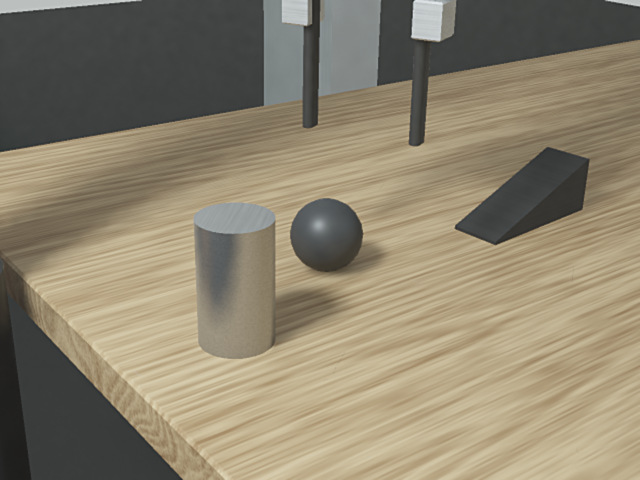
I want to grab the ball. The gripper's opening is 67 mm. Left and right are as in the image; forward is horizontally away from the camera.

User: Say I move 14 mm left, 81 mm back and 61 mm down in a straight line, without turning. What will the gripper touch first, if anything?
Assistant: Nothing
